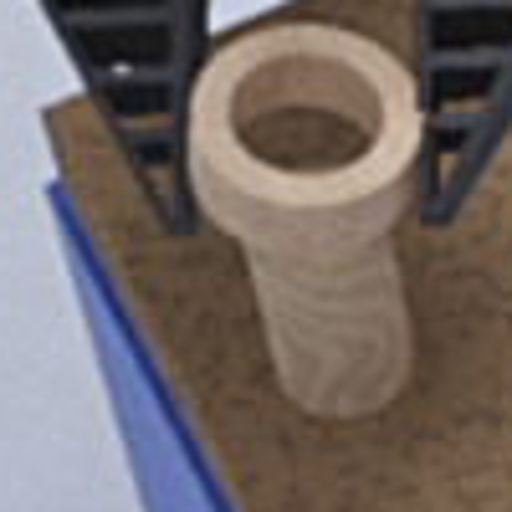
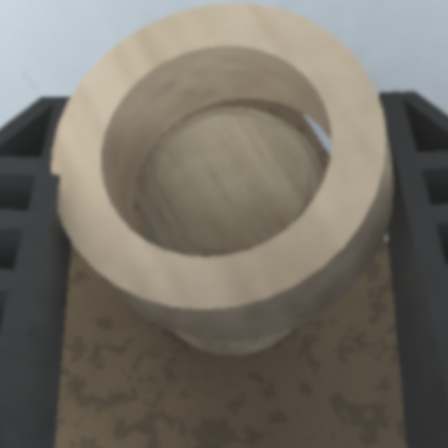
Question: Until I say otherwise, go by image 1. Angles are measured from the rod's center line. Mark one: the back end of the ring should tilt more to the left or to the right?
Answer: left
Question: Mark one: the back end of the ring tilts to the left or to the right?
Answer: right
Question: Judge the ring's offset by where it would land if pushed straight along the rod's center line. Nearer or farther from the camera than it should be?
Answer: farther
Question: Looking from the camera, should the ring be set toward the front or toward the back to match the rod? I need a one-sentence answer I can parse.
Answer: It should be set toward the front.
